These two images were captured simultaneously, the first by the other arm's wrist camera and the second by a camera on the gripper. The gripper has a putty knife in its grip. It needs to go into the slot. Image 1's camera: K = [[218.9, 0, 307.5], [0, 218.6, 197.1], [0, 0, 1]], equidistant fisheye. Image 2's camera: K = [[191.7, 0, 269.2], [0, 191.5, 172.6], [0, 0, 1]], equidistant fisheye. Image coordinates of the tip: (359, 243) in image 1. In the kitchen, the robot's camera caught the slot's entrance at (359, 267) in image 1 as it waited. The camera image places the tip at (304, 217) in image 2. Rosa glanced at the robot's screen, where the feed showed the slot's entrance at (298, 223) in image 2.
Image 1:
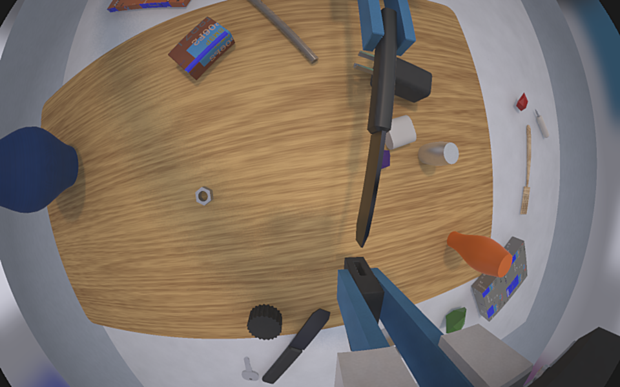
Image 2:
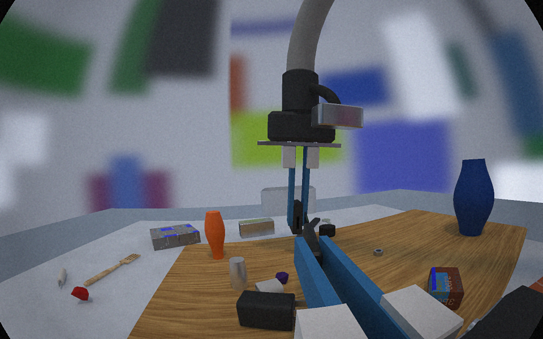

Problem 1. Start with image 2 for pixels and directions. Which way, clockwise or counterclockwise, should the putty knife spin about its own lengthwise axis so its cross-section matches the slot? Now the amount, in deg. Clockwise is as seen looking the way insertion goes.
0 degrees
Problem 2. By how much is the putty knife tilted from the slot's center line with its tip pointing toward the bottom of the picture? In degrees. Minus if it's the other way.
0
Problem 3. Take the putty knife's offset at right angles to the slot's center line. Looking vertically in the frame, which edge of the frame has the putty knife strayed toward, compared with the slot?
The top edge
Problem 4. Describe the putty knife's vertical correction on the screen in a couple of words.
Move it down
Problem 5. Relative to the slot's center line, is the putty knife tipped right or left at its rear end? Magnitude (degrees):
Left, 8 degrees
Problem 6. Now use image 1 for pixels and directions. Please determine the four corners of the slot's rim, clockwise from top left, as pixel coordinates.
(353, 261), (359, 261), (366, 275), (360, 275)
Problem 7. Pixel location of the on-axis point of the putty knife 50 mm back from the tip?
(376, 147)
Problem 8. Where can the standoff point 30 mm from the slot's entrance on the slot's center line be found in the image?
(363, 221)
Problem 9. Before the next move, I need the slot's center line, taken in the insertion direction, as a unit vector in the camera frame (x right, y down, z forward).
[0.00, 0.99, 0.16]
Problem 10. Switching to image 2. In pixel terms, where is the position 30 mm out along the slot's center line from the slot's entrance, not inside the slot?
(301, 228)
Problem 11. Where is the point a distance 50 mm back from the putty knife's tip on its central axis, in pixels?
(307, 228)
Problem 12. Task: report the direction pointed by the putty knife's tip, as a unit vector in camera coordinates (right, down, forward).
[0.13, 0.00, 0.99]
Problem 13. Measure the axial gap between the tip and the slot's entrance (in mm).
21.3 mm
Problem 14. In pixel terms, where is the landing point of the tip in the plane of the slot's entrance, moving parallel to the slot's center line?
(301, 214)
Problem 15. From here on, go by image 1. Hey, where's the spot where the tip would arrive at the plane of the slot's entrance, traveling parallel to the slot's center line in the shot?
(356, 278)
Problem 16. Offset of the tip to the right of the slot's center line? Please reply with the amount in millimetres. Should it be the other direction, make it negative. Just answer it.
-1.5
